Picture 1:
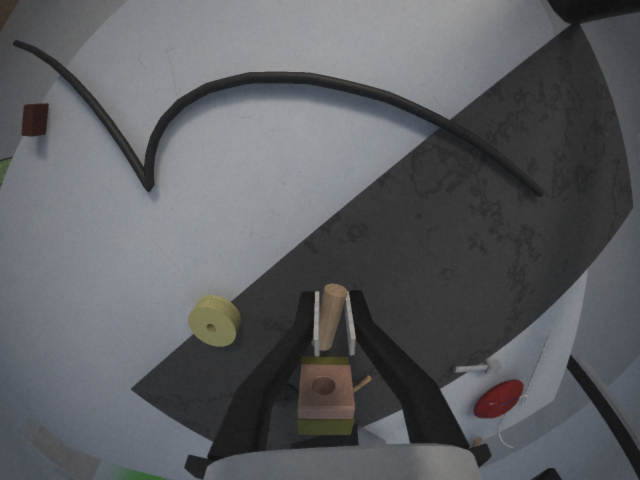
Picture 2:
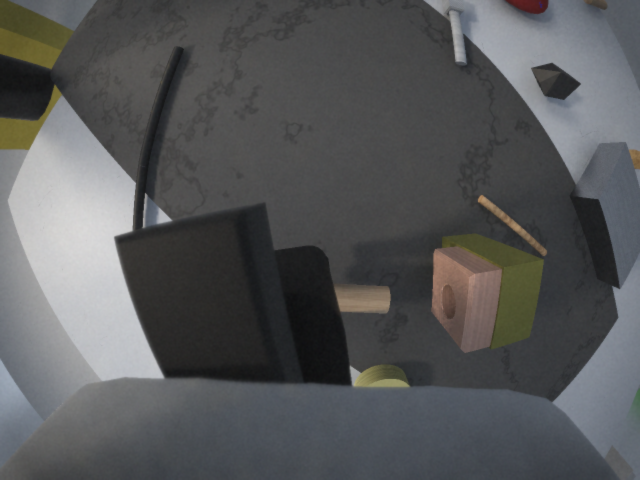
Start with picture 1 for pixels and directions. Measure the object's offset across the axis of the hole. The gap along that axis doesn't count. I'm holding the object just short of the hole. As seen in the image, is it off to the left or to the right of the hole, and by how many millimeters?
To the left, 2.5 mm
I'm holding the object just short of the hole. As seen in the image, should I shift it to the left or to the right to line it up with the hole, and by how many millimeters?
To the right, 2.5 mm
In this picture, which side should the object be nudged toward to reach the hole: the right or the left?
It should be nudged toward the right.
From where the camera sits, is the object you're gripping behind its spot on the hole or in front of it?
Behind
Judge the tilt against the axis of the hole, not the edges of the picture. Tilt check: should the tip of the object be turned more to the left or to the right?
right
